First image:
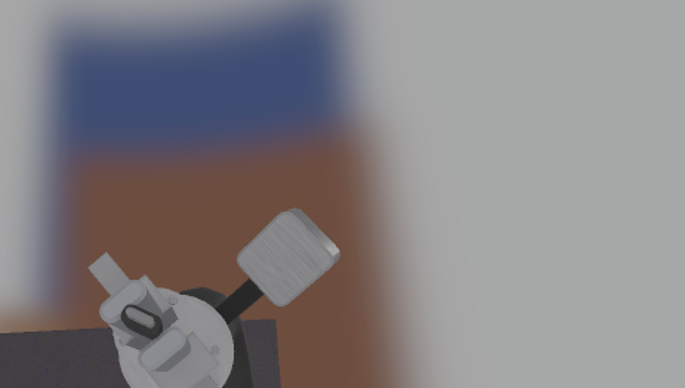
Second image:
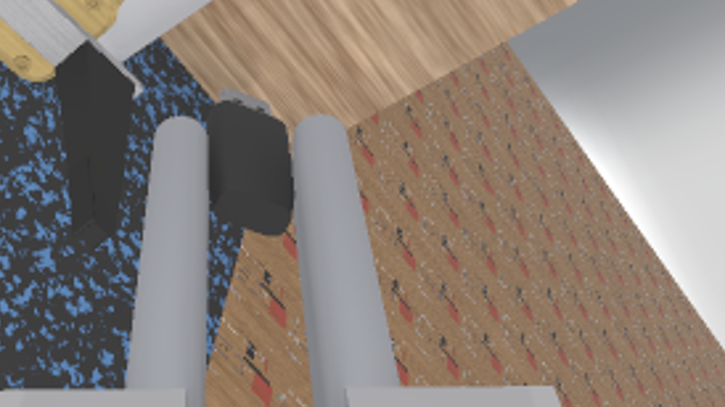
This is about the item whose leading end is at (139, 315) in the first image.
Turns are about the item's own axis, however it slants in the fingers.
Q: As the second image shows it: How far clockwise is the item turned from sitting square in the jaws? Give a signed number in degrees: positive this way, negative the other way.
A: 24.8

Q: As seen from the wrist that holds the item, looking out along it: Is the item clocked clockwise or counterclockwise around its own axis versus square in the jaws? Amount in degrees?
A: 24.8 deg clockwise

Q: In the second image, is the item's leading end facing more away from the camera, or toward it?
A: away

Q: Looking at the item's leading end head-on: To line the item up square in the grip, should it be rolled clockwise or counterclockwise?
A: clockwise

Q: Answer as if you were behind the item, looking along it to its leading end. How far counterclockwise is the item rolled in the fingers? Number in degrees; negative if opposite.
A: -24.8
